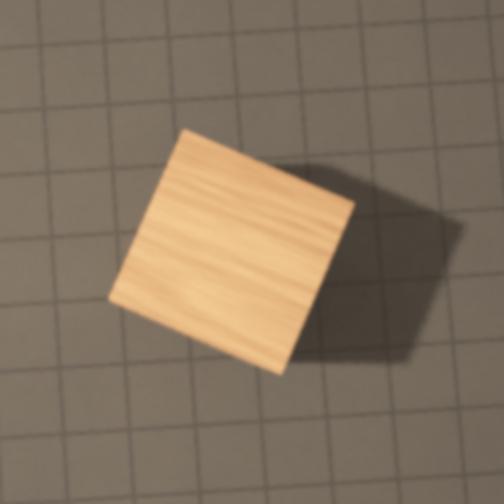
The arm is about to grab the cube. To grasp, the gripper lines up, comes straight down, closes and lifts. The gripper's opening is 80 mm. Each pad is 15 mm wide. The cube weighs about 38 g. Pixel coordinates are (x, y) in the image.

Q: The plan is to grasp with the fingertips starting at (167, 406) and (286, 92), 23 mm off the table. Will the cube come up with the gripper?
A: Yes
